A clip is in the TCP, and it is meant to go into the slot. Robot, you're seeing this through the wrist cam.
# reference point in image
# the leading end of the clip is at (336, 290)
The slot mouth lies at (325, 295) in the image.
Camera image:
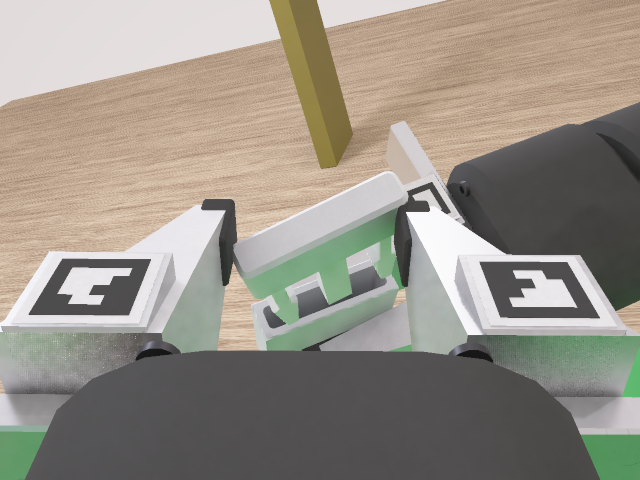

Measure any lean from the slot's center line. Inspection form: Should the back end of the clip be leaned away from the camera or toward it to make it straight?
The back end should be leaned 6° away from the camera.
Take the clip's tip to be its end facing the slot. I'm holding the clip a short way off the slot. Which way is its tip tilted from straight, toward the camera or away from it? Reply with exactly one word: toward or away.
away
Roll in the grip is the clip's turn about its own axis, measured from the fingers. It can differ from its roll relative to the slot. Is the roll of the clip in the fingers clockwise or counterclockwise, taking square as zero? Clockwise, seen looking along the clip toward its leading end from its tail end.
counterclockwise
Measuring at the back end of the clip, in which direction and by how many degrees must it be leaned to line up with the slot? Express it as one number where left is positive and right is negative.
-7°
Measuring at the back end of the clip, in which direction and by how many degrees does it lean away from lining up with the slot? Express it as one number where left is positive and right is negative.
+7°
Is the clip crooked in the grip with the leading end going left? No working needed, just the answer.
no
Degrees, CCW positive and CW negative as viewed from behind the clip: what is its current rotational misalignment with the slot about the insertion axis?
2°
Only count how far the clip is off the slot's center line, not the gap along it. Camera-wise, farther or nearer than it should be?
Nearer
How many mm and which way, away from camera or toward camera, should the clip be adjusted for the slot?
1.7 mm away from the camera.
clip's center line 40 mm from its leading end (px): (320, 227)
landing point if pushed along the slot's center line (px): (334, 302)
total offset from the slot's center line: 3.1 mm
